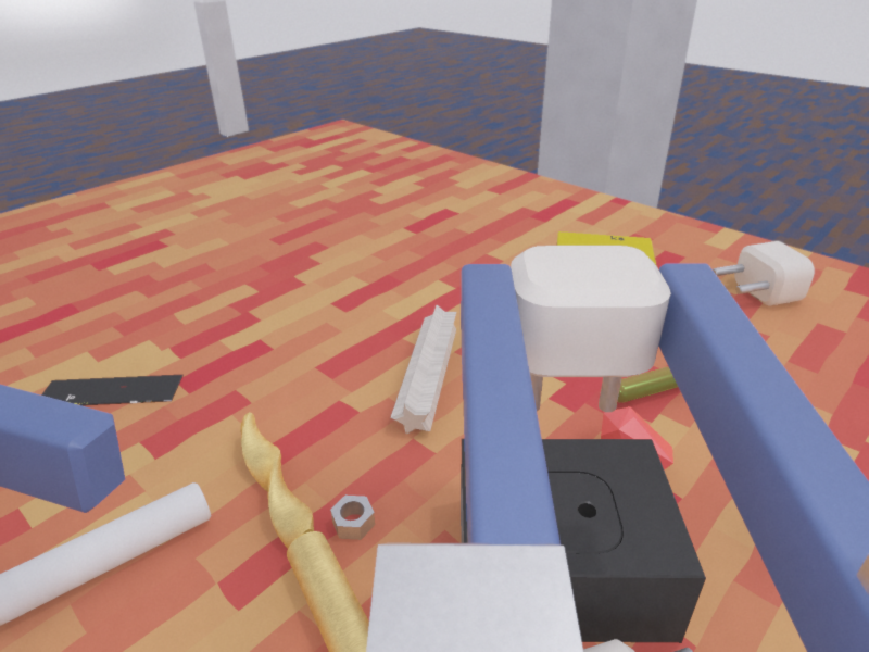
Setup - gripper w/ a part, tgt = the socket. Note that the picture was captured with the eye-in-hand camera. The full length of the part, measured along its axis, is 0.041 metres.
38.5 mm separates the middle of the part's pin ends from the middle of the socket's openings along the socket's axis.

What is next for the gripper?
It's lined up and straight, so guide it straight in.
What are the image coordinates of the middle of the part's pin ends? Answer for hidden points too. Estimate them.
(568, 408)
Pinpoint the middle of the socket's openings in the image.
(554, 509)
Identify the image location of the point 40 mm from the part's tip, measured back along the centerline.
(588, 268)
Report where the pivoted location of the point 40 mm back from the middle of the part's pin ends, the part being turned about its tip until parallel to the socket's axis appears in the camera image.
(588, 268)
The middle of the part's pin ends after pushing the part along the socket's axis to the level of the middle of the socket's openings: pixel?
(554, 509)
